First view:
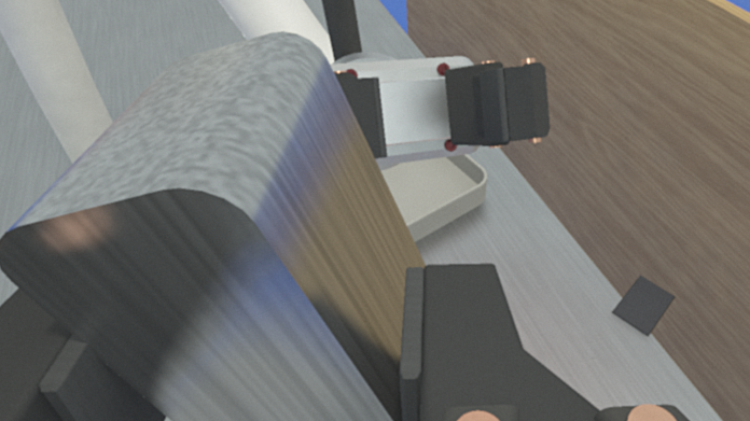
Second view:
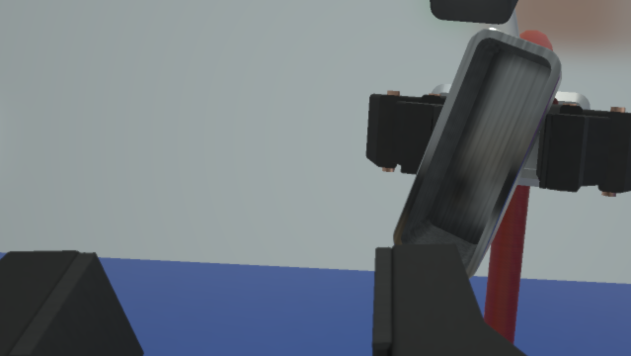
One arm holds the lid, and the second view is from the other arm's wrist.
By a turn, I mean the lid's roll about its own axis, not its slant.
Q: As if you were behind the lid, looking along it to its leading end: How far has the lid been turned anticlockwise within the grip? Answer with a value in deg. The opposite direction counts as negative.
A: 18
